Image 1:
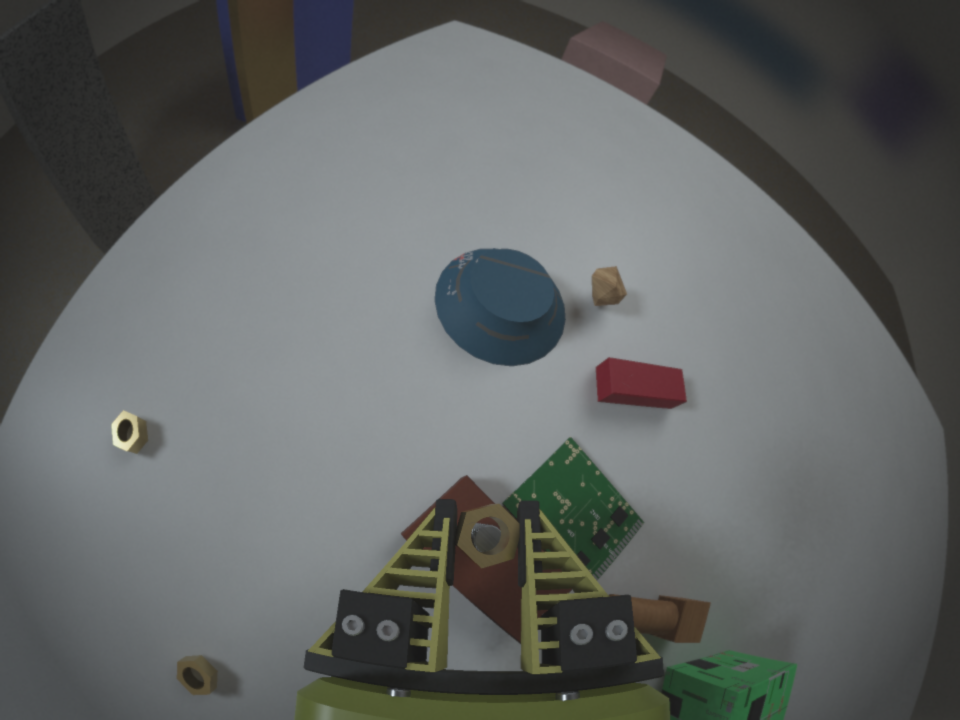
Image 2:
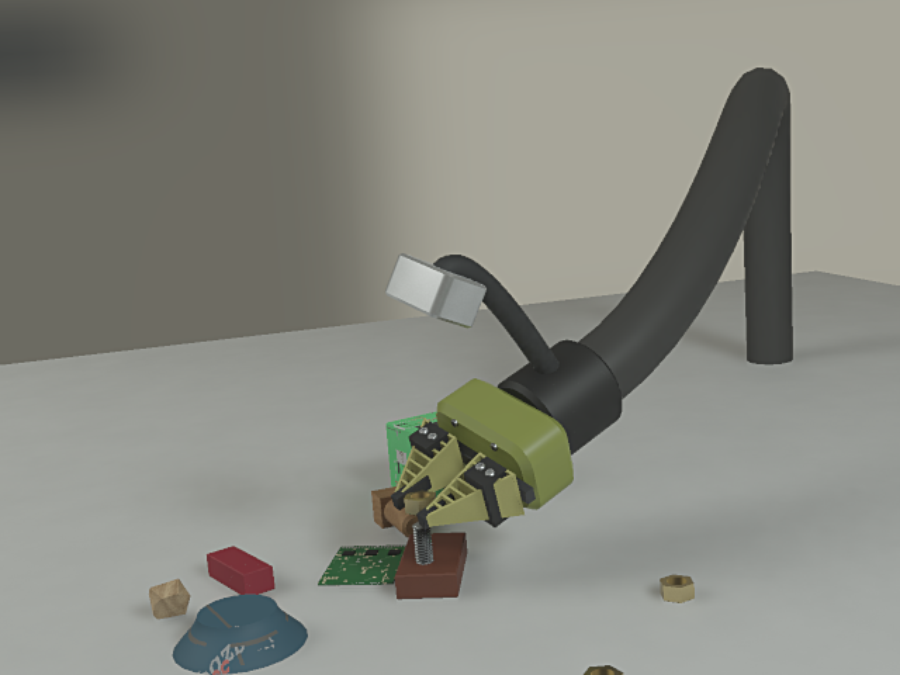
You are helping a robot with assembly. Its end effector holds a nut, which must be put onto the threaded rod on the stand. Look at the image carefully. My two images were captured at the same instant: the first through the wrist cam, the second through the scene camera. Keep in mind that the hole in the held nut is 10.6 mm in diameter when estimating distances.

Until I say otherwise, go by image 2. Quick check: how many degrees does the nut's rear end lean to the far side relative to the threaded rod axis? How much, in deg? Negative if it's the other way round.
0

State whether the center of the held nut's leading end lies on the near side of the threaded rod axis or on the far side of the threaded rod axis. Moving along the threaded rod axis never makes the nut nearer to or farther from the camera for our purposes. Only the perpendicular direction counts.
Near side
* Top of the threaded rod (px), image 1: [489, 540]
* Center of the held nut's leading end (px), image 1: [483, 534]
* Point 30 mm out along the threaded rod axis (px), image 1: [520, 548]
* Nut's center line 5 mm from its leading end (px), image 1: [487, 535]
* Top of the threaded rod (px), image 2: [421, 524]
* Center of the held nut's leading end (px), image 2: [421, 510]
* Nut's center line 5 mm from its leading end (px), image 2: [420, 501]
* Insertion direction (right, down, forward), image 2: [0.08, 0.98, 0.18]
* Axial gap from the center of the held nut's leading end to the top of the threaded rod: 10 mm
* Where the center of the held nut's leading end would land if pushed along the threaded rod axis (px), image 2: [422, 527]
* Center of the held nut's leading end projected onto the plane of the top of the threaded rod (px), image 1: [475, 532]
